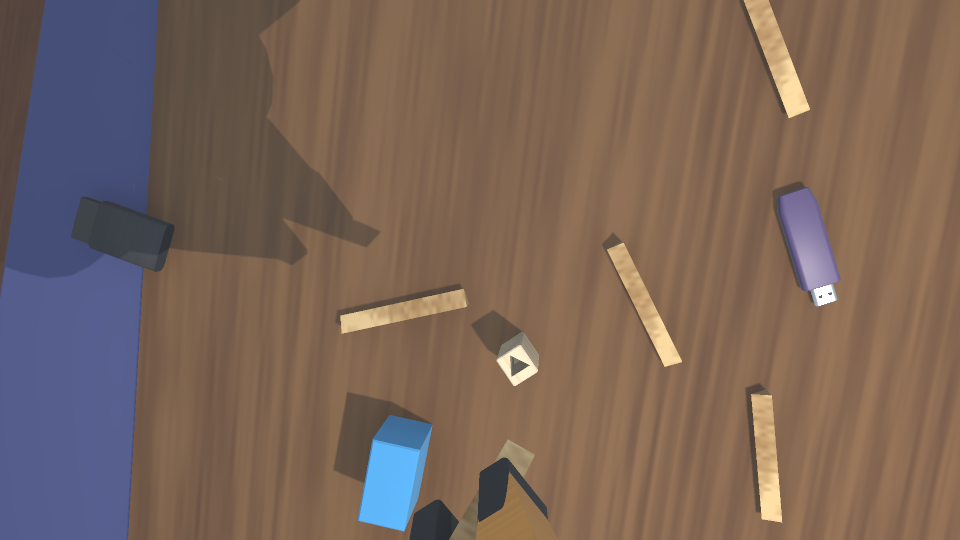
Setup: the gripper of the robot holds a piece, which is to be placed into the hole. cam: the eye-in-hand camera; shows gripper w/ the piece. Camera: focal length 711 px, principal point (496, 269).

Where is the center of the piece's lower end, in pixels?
(517, 453)
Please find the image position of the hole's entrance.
(517, 365)
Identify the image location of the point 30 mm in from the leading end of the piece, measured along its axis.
(479, 525)
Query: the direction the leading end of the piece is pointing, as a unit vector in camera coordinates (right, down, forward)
[0.29, -0.25, 0.92]
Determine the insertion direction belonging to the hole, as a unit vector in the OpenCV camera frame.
[0.08, -0.12, 0.99]
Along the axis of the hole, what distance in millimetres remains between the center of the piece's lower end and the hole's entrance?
82.6 mm
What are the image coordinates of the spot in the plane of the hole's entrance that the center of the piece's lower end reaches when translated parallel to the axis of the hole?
(529, 366)
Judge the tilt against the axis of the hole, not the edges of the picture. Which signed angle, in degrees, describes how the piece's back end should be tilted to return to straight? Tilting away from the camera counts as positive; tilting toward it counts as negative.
-10°
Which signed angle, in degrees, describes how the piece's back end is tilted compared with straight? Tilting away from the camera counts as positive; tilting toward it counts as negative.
+10°
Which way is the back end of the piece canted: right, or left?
It's canted left.
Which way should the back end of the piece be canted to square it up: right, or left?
It should be canted right.
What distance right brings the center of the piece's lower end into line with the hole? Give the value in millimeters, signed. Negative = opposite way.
-4.5
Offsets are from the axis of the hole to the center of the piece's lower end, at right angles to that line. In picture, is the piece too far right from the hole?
Yes
